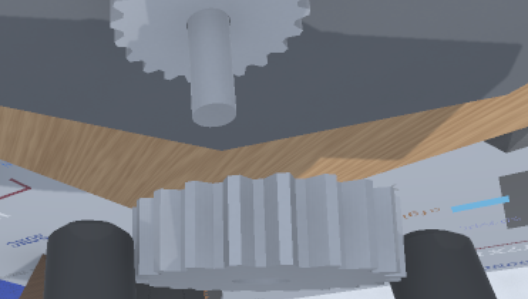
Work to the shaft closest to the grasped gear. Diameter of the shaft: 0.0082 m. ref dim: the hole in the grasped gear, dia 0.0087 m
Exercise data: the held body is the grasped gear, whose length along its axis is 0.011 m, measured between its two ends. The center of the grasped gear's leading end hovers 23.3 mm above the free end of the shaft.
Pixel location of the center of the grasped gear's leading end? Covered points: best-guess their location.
(258, 209)

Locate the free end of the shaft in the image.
(214, 115)

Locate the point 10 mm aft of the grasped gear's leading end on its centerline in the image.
(260, 274)

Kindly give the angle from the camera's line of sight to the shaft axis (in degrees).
58

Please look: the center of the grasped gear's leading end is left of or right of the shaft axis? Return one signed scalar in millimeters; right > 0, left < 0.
+6.2

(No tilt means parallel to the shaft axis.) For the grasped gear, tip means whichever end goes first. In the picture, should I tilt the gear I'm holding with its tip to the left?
Yes

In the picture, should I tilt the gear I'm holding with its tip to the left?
Yes

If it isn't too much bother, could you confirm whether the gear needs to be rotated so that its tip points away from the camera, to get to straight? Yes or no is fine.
Yes

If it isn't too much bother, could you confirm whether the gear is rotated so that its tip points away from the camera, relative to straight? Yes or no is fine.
No

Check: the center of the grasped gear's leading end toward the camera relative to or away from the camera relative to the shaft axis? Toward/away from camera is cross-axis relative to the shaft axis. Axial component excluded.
Toward

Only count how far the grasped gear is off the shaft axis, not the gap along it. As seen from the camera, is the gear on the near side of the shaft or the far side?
near
